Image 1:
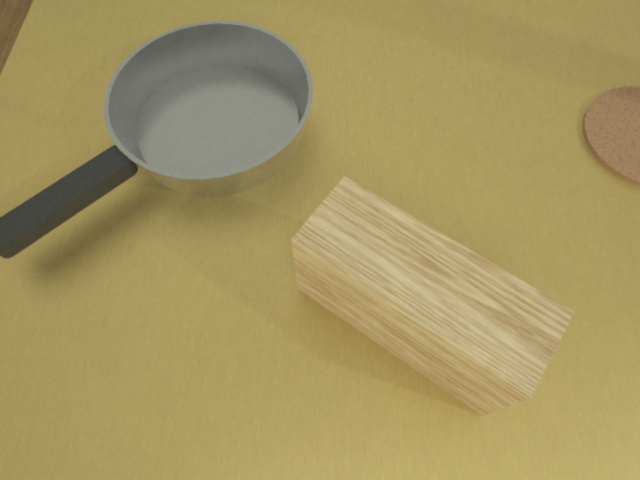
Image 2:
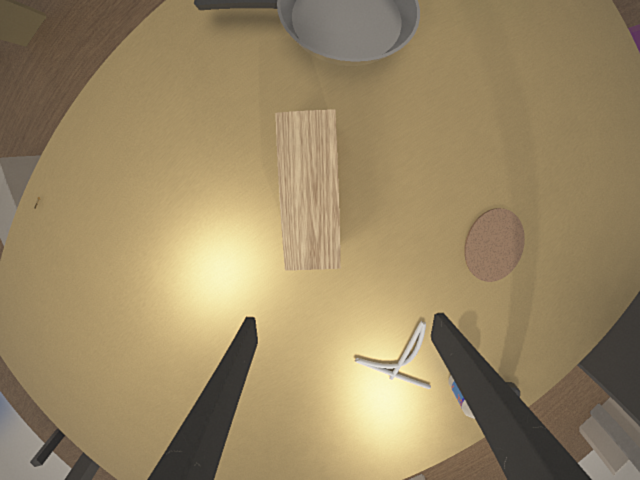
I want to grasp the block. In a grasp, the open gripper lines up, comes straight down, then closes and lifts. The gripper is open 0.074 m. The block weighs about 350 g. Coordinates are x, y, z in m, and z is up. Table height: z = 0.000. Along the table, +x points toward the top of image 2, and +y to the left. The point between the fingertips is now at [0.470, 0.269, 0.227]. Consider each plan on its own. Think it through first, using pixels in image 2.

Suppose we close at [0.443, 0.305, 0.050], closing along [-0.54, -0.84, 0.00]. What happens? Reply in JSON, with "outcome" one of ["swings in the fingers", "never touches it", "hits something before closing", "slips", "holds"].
Open fingertips: [265, 240] and [326, 277]
Their height above the table: 0.050 m
Way in: clear.
The fingers overlap it by 0.027 m from their tips.
They meet a corner or a slope.
That's too steep for friction to hold.
Answer: {"outcome": "slips"}

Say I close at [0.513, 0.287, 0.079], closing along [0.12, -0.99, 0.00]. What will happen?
Open fingertips: [271, 198] and [354, 187]
Their height above the table: 0.079 m
Way in: clear.
Between the pads: nothing. They close 0.002 m short of it.
Answer: The fingers miss it, and close on air.

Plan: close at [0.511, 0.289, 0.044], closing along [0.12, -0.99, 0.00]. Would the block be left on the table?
Open fingertips: [275, 197] and [348, 187]
Their height above the table: 0.044 m
Way in: clear.
The fingers overlap it by 0.033 m from their tips.
Width at the pads: 0.053 m
Once gripped, the pads press on it about 5° from head-on.
Weight: about 350 g
Center of mass: [310, 189], 0.003 m horizontally from the middle of where it's gripped
The pads can hold that.
Answer: No

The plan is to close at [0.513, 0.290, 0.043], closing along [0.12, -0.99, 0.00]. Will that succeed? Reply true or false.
Open fingertips: [274, 195] and [347, 186]
Their height above the table: 0.043 m
Way in: clear.
The fingers overlap it by 0.034 m from their tips.
Width at the pads: 0.053 m
Once gripped, the pads press on it about 5° from head-on.
Weight: about 350 g
Center of mass: [310, 189], 0.002 m horizontally from the middle of where it's gripped
The pads can hold that.
Answer: true

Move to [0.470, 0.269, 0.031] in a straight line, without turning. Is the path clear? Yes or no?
Path of the gripper's tip: [346, 330] to [331, 230]
Height above the table: 0.227 m to 0.031 m
After 0.151 m, a finger hits the block at [291, 235].
Answer: No

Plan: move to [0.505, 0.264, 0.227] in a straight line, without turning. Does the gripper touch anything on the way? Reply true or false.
Path of the gripper's tip: [346, 330] to [365, 247]
Height above the table: 0.227 m to 0.227 m
Nothing is in the way.
Answer: false

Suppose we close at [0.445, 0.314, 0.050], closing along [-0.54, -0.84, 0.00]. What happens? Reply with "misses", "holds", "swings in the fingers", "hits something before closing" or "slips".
Open fingertips: [257, 238] and [318, 275]
Their height above the table: 0.050 m
Way in: clear.
The fingers overlap it by 0.028 m from their tips.
They meet a corner or a slope.
That's too steep for friction to hold.
Answer: slips

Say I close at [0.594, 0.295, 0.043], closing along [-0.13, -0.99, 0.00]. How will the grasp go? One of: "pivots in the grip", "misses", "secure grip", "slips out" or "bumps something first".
Open fingertips: [269, 106] and [343, 115]
Their height above the table: 0.043 m
Way in: clear.
The fingers overlap it by 0.034 m from their tips.
They meet a corner or a slope.
That's too steep for friction to hold.
Answer: slips out
